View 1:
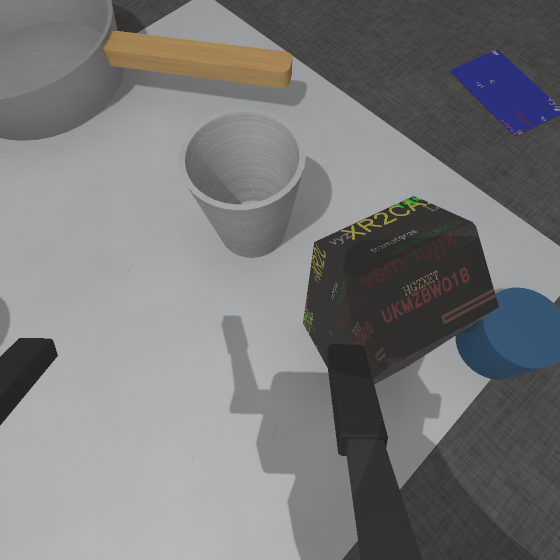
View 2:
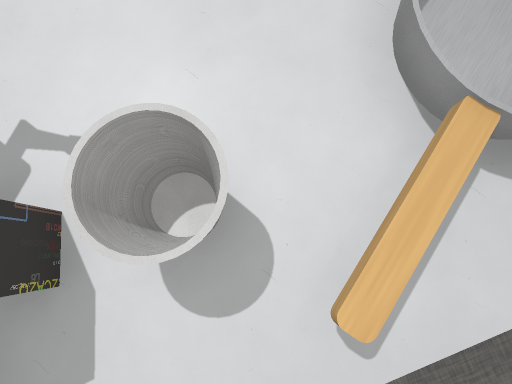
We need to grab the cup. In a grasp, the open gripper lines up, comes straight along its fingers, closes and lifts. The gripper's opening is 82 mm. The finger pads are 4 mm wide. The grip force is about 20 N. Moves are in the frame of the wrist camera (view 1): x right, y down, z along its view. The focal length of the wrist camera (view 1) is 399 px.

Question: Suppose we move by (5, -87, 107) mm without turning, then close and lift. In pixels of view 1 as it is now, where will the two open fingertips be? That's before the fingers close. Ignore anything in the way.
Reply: (170, 164) and (313, 165)

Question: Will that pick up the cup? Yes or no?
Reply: Yes
